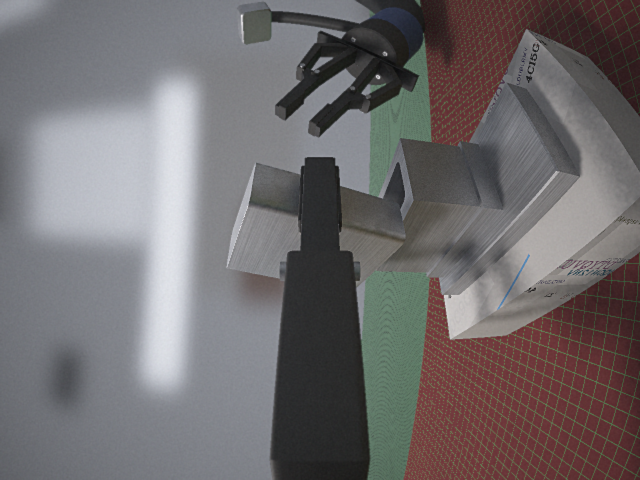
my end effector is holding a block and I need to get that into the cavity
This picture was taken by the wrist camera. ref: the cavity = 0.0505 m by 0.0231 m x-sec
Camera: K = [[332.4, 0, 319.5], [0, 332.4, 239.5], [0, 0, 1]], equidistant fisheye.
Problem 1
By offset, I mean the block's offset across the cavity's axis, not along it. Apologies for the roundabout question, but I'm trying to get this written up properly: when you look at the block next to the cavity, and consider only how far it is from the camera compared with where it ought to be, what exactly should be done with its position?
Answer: Move it farther from the camera

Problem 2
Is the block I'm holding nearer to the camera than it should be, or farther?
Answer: It's nearer than it should be.

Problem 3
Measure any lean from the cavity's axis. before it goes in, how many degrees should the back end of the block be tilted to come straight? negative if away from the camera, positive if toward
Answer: -14°

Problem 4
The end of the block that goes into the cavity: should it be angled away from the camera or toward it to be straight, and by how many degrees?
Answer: Toward the camera, 14°

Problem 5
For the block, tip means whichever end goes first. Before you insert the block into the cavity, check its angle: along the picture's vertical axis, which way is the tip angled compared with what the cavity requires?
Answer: Down

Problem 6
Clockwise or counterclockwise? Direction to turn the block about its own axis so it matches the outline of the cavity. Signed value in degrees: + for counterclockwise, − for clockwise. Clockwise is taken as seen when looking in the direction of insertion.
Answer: -5

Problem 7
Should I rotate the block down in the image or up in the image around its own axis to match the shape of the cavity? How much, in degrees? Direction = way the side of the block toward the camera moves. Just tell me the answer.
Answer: down, 5°

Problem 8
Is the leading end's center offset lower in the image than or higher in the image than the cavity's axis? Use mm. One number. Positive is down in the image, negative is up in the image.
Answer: +19.6

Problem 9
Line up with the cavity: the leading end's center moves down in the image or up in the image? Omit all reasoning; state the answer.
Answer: up
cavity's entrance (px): (387, 210)
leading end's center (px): (373, 250)
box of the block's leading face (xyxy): [348, 200, 406, 293]
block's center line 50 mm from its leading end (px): (266, 226)
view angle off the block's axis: 62°
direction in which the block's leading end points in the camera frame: [0.92, 0.21, 0.32]
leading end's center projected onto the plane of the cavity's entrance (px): (392, 251)
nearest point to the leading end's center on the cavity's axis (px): (369, 208)
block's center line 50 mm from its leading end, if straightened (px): (263, 244)
